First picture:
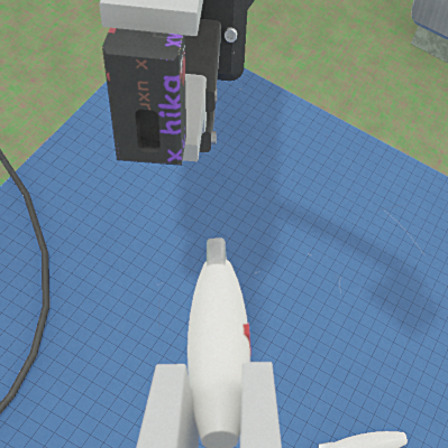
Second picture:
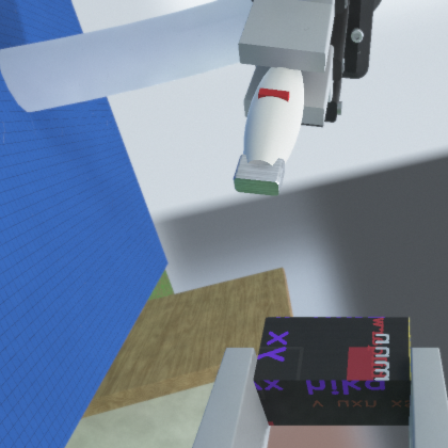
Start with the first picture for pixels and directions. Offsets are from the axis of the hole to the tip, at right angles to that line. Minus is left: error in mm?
20.3 mm
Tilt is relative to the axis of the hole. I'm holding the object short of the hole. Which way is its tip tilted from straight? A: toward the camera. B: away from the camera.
B
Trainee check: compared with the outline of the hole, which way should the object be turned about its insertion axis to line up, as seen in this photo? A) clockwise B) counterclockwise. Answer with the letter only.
A
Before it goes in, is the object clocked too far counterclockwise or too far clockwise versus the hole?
counterclockwise
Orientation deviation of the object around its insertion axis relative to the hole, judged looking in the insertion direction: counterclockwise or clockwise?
counterclockwise
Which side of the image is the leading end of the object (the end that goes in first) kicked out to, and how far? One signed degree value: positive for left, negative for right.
3°
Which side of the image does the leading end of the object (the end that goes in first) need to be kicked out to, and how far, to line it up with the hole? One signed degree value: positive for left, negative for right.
-3°
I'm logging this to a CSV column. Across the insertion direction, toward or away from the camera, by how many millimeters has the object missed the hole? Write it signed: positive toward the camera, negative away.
-11.2
